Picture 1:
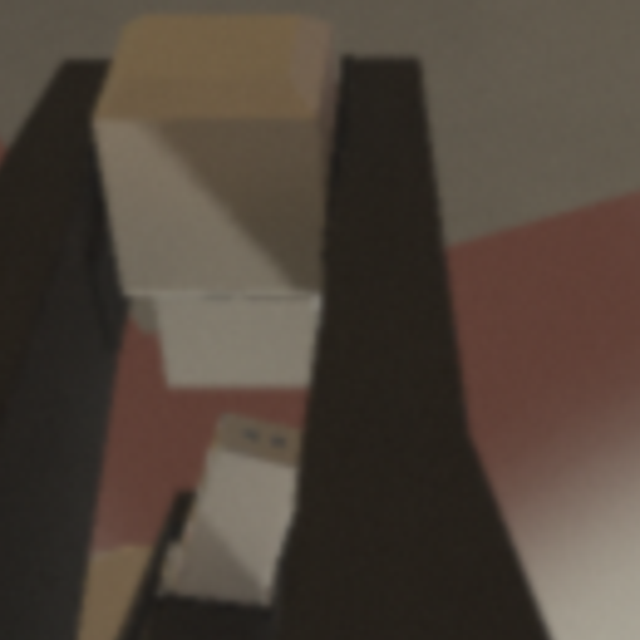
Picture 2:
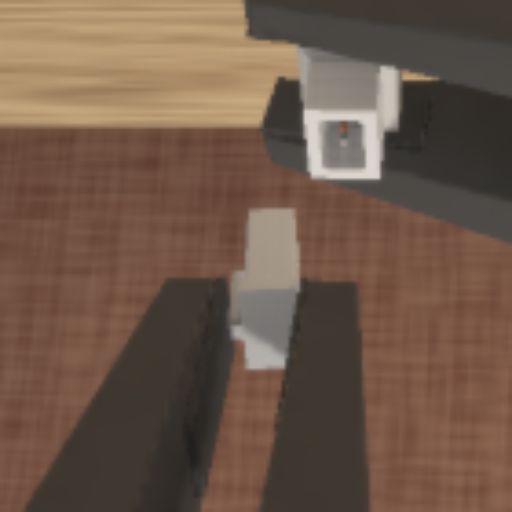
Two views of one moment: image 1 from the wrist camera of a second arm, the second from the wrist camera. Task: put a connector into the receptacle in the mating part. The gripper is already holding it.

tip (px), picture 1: x=264, y=438
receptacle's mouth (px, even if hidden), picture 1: x=250, y=347
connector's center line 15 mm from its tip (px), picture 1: x=217, y=585
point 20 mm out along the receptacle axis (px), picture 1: x=275, y=552
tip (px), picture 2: x=274, y=238
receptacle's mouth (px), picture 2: x=342, y=145
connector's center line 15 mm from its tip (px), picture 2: x=271, y=322
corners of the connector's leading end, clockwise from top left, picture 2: x=247, y=208, x=294, y=206, x=299, y=267, x=254, y=269
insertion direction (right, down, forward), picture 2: [0.03, -0.80, 0.61]
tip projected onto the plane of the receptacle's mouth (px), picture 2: x=287, y=138
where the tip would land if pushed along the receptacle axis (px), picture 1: x=247, y=293

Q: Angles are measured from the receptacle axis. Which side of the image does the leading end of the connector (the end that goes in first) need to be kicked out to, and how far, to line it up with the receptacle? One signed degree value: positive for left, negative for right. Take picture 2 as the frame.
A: -3.6°

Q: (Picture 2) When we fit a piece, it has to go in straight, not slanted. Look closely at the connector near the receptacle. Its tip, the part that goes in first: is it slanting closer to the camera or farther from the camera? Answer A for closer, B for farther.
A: B

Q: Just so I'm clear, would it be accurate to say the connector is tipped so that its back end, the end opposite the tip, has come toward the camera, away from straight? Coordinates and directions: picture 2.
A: Yes

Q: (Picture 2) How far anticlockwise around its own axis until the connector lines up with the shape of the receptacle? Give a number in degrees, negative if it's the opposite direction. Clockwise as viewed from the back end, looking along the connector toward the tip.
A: 0.0

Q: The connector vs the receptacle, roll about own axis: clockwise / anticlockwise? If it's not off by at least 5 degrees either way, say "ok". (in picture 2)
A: ok

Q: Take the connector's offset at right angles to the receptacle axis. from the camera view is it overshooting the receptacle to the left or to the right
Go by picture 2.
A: to the left

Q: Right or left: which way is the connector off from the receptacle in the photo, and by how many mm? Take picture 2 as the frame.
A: Left, 5.8 mm

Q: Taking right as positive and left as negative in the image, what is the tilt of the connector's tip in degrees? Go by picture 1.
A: 19.4°

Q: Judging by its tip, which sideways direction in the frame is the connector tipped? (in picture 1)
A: Right
